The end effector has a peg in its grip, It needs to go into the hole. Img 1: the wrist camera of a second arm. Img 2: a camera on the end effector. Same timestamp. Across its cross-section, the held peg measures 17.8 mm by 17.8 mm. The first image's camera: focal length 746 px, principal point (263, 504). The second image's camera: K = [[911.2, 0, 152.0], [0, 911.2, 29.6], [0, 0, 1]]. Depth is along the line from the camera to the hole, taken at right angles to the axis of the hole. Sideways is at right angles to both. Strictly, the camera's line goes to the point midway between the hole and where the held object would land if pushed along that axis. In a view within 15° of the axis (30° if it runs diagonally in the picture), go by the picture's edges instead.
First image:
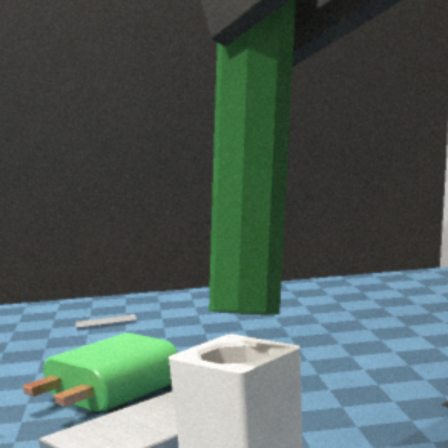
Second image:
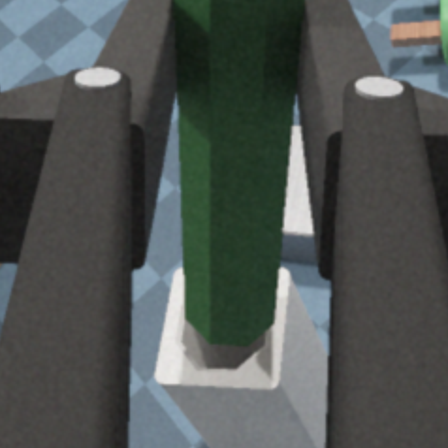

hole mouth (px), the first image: (234, 352)
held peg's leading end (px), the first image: (244, 312)
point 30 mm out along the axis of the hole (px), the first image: (226, 235)
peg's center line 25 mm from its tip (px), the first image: (248, 213)
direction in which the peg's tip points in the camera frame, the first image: [-0.05, 0.98, 0.20]
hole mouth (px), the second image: (223, 324)
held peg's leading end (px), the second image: (229, 304)
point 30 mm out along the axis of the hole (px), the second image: (178, 250)
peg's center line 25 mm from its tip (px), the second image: (232, 230)
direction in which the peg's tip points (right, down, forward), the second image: [0.04, 0.74, 0.67]
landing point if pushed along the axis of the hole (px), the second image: (242, 326)
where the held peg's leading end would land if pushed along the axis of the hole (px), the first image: (246, 348)

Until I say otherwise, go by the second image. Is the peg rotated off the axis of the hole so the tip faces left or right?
left

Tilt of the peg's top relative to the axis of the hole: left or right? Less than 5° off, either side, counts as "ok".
right

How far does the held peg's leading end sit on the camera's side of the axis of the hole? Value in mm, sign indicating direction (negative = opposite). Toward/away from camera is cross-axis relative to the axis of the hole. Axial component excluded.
2.9

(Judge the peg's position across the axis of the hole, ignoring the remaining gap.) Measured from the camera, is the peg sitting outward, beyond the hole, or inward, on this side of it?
Inward

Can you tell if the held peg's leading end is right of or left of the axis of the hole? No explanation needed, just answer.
right

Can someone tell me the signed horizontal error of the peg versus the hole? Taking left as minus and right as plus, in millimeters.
+3.3 mm

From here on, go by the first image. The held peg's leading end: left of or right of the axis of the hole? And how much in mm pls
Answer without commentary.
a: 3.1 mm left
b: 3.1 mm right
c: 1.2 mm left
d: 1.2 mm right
b

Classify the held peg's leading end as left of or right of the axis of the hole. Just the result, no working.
right
